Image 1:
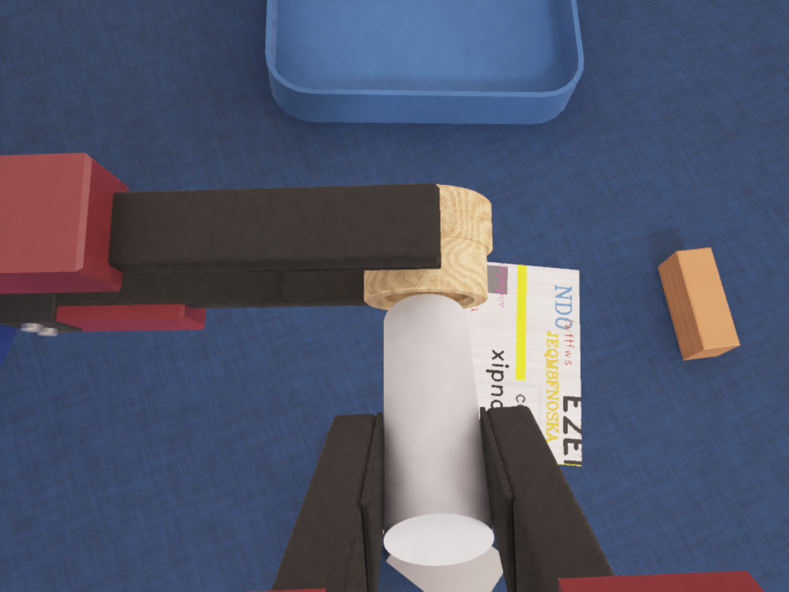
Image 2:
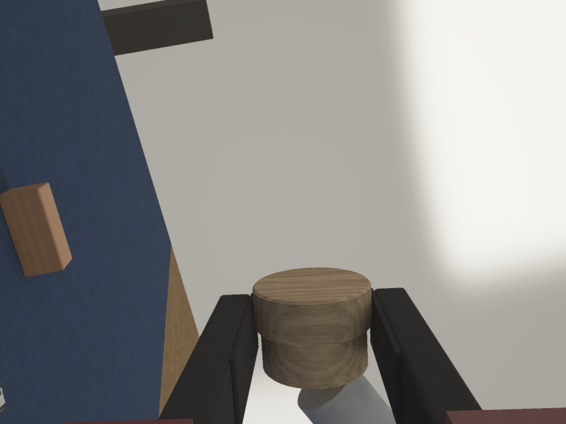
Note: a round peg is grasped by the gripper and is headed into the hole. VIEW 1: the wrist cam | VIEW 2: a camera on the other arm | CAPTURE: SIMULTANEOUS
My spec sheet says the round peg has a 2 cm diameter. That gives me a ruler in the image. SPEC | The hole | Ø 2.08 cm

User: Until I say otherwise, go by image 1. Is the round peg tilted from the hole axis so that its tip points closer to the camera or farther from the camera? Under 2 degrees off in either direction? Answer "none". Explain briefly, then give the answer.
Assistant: If it were straight, the round peg would be seen about 81° from end-on
It's seen about 47° from end-on
Its tail end leans 81 - 47 = 34° closer to the camera, so its tip points farther from the camera
Answer: farther

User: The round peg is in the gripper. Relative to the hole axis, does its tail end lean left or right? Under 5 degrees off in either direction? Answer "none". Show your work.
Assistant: Tip at (425,324)
50 mm back along its center line: (437,519)
If it were straight, that would be at (429,546)
The difference has a component of 7.8 px right
At about 4.9 px/mm, that's 7.8 / 4.9 = 1.6 mm
Its tail end leans asin(1.6 / 50) = 2° that way, so its tip points left
Answer: none

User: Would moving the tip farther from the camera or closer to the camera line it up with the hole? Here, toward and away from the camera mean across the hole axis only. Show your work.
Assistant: Image 1: tip at (425,324), hole at (425,301)
Image 2: tip at (325,382), hole at (315,363)
Let g be the gap along the axis, d the offset away from image 1's camera, and s the offset to the right in image 1
s ≈ -0.1 mm
In image 1 it looks 5.3 mm out along the axis: 0.98 g + 0.19 d = 5.3
In image 2 it looks 2.6 mm across the axis (right is positive): -1.0 d - 0.02 s = 2.6
Solving: g = 5.9 mm, d = -2.6 mm
Answer: farther
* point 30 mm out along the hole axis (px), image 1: (428,427)
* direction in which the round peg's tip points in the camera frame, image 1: [-0.01, -0.70, 0.72]
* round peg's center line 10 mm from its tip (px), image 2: (345,408)
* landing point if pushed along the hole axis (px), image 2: (324,363)
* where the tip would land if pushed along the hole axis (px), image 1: (425,299)
